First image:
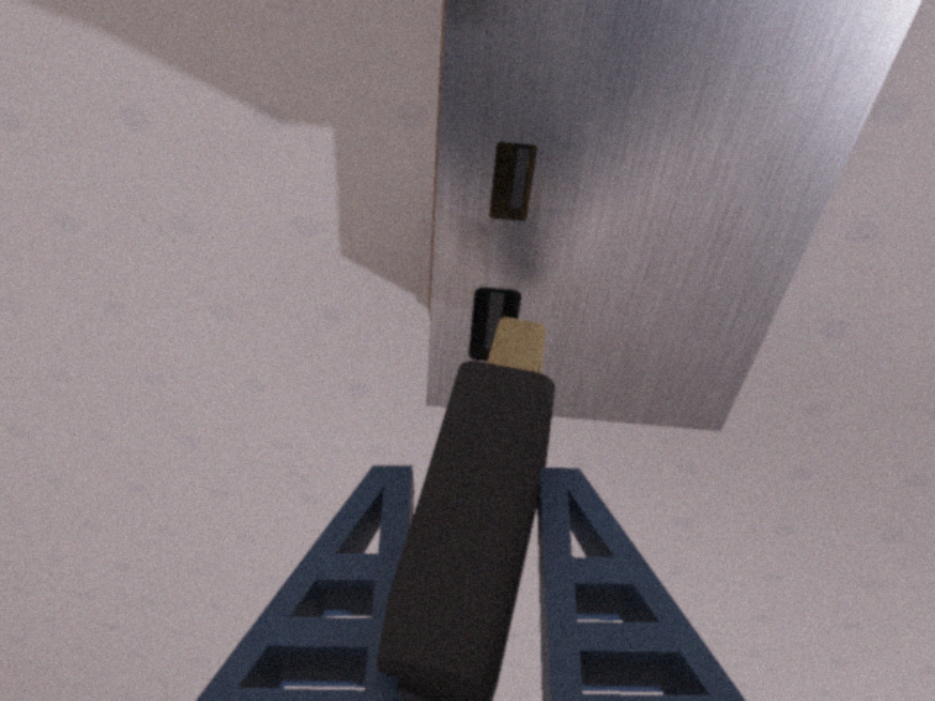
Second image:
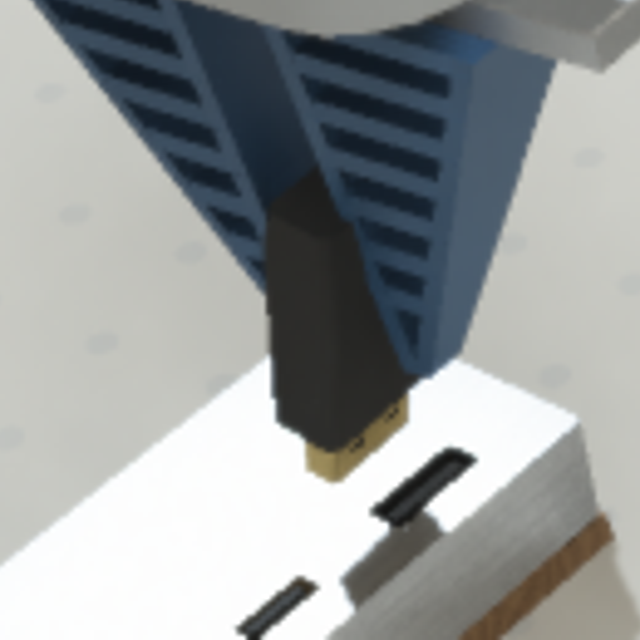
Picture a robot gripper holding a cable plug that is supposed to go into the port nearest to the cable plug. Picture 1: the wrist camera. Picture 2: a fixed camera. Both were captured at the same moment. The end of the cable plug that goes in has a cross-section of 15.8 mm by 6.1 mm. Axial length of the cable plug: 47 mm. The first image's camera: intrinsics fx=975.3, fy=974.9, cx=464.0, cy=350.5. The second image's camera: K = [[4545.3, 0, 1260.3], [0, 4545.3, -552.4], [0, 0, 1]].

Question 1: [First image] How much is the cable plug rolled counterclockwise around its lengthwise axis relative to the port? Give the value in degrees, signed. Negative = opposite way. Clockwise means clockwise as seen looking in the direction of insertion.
4
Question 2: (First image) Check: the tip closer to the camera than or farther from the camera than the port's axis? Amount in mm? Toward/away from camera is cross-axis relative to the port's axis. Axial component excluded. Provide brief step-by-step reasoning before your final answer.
The first image: tip at [520, 356], port at [493, 326]
The second image: tip at [358, 445], port at [424, 485]
Let g be the gap along the axis, d the offset away from the first image's camera, and s the offset to the right in the first image
s ≈ 3.9 mm
In the first image it looks 3.9 mm out along the axis: 0.76 g + 0.65 d - 0.01 s = 3.9
In the second image it looks -7.3 mm across the axis (right is positive): 0.76 d - 0.65 s = -7.3
Solving: g = 10.5 mm, d = -6.3 mm
Final answer: 6.3 mm closer
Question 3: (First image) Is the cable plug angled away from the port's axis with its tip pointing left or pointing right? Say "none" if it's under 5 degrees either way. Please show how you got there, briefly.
Tip at [520, 356]
30 mm back along its center line: [468, 557]
If it were straight, that would be at [513, 560]
The difference has a component of 45.1 px left
At about 8.74 px/mm, that's 45.1 / 8.74 = 5.2 mm
Its tail end leans asin(5.2 / 30) = 10° that way, so its tip points right
Final answer: right
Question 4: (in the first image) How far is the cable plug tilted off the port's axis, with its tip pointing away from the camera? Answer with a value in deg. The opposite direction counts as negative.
-1
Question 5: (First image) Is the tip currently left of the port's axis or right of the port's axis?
right
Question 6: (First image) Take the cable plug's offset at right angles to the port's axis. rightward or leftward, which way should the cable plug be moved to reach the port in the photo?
leftward
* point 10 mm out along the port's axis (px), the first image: [490, 380]
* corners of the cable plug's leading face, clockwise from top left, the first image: [499, 314], [546, 323], [539, 395], [497, 387]
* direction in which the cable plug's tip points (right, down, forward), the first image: [0.23, -0.77, 0.60]
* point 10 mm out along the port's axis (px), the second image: [411, 429]
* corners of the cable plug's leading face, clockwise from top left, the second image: [301, 470], [380, 401], [414, 420], [335, 490]
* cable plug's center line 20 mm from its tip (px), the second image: [353, 336]
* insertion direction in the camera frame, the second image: [0.08, 0.87, 0.48]
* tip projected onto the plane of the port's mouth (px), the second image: [372, 504]
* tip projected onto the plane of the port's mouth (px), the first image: [522, 298]
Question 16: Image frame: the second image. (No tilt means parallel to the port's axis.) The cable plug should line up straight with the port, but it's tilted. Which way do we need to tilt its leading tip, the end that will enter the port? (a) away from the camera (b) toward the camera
b
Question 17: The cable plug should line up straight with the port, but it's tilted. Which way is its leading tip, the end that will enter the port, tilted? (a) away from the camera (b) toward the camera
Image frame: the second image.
a
